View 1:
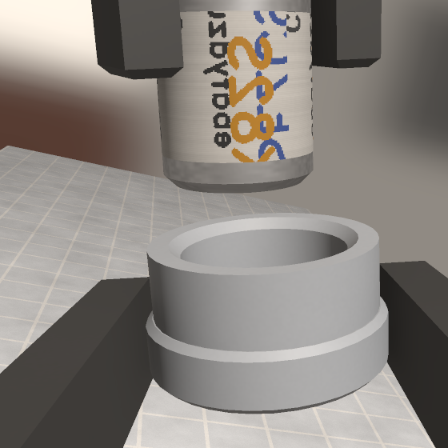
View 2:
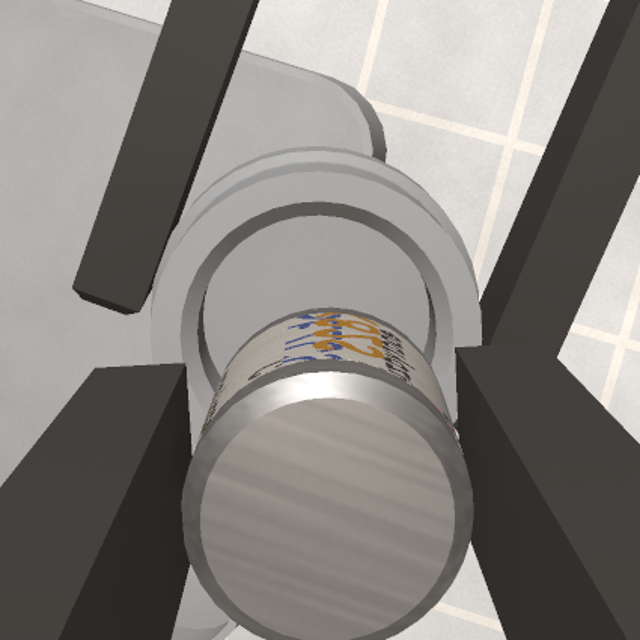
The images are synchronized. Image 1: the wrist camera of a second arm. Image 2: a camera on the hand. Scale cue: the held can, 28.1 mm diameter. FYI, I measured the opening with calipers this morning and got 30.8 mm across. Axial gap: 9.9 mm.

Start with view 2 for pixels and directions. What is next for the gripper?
Move the held can 1 mm left and 8 mm up in the image. Then slide it straight in.
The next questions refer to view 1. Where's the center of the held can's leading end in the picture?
(239, 180)
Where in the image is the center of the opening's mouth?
(264, 239)
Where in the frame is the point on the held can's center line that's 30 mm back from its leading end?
(232, 15)
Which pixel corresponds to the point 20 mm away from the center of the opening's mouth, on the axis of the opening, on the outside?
(258, 130)
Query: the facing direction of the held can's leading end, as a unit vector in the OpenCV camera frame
[0.01, 0.96, 0.27]
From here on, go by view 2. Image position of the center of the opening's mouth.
(318, 337)
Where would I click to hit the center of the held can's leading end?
(329, 417)
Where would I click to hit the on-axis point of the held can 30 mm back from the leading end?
(328, 495)
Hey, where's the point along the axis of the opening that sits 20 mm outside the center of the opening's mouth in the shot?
(319, 374)
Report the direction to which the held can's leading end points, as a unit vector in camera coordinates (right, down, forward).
[-0.07, -0.17, 0.98]
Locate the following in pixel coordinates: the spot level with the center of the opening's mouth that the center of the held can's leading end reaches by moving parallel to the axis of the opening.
(328, 397)
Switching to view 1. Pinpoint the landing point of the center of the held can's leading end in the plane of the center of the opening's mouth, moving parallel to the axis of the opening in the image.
(242, 231)
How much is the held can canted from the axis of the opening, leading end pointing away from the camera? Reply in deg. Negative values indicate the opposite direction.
0
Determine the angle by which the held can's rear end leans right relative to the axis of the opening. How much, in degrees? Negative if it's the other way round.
1
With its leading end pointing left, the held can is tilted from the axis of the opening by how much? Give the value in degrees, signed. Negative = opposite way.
1
